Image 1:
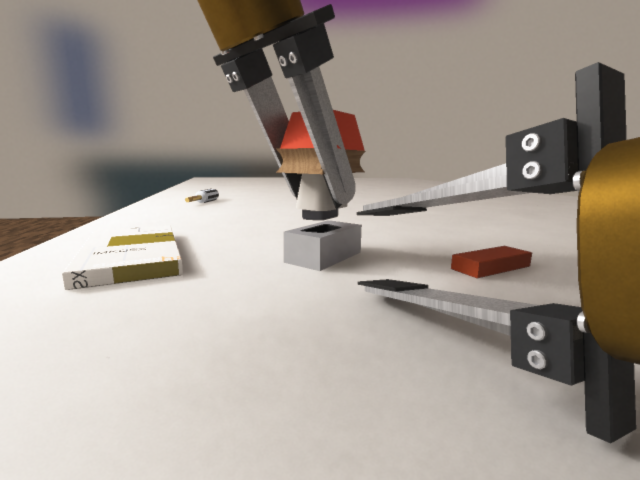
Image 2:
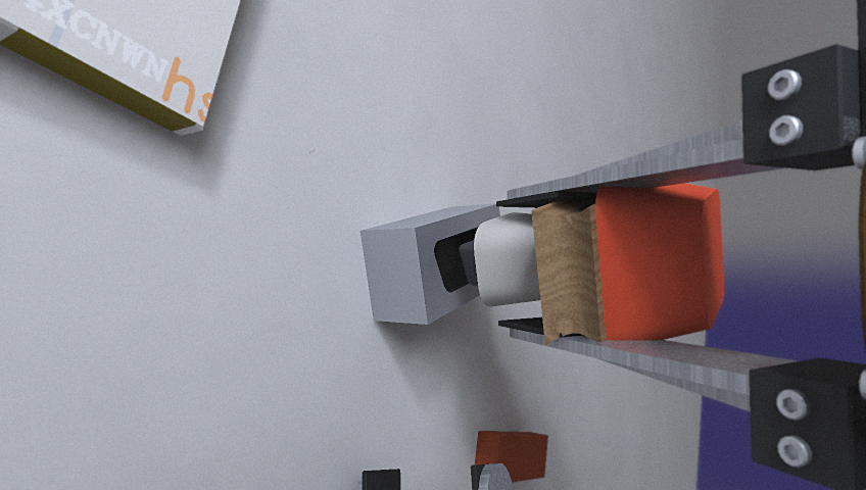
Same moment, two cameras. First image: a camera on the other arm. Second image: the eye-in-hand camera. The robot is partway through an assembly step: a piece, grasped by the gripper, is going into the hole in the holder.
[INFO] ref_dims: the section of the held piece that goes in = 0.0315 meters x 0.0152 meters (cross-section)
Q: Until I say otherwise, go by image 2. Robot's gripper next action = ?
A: It's lined up and straight, so guide it straight in.
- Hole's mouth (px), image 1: [322, 228]
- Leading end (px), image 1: [322, 217]
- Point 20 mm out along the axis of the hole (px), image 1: [323, 201]
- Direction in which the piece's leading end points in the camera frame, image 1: [-0.01, 0.97, 0.23]
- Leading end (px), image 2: [482, 257]
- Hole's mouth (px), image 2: [463, 259]
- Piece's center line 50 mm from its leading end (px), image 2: [629, 255]
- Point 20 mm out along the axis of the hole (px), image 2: [513, 258]
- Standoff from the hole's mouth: 8.2 mm
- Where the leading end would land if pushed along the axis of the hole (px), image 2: [462, 257]
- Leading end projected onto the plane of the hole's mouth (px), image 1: [322, 228]
